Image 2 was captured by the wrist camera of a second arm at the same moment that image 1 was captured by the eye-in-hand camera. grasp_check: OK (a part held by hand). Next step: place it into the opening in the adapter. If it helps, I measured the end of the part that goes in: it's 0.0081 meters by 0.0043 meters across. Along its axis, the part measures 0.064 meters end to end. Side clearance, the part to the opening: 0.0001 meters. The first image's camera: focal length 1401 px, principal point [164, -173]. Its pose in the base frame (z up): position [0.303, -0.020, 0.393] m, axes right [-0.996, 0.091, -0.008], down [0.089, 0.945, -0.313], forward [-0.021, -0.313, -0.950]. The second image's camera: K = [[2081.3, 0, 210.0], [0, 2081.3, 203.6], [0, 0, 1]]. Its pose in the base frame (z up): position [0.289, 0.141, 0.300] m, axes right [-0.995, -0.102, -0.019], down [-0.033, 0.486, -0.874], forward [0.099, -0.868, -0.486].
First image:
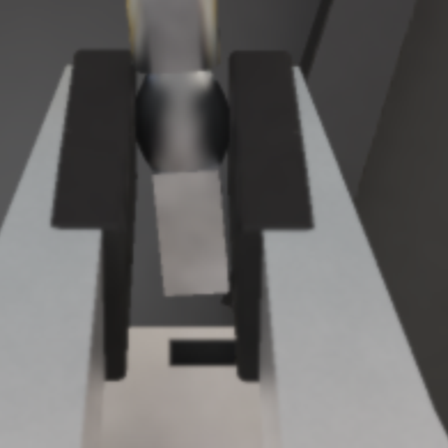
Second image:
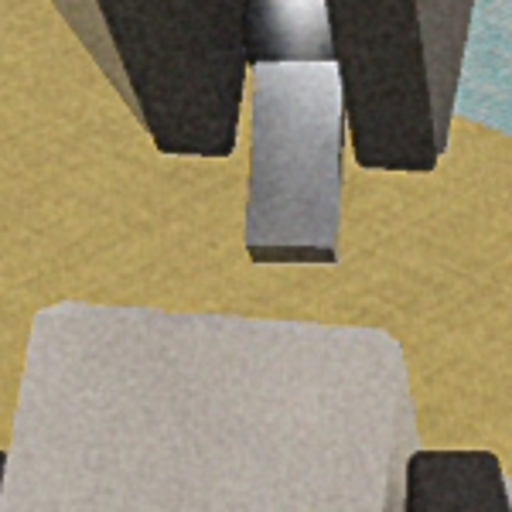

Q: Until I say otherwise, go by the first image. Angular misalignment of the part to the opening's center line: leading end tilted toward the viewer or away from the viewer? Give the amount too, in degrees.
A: 0°

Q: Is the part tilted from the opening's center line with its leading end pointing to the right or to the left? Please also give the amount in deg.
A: right, 5°

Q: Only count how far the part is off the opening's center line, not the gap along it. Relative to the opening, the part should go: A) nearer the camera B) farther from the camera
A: B

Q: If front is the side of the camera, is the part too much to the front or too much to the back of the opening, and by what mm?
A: Too much to the front, 1.6 mm.
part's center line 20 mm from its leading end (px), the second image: [302, 55]
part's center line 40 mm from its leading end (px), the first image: [171, 5]
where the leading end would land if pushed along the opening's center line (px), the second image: [273, 384]
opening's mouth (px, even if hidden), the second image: [286, 391]
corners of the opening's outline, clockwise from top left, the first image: [171, 340], [234, 340], [235, 365], [171, 364]
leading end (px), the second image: [291, 254]
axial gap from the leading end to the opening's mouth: 12.3 mm
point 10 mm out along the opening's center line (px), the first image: [203, 290]
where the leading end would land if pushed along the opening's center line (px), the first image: [196, 361]
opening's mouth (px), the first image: [203, 352]
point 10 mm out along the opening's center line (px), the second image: [300, 285]
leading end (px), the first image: [196, 283]
